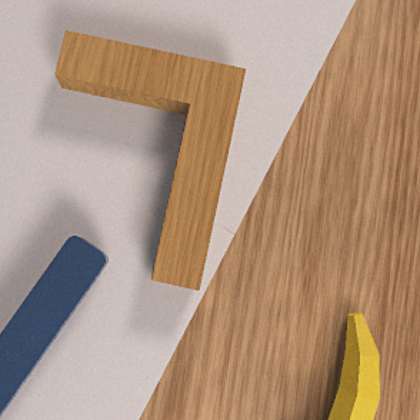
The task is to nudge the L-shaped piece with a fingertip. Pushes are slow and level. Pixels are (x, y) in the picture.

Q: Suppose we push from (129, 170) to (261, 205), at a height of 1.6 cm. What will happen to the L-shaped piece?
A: It slides, and turns counterclockwise by about 35° (seen from above).
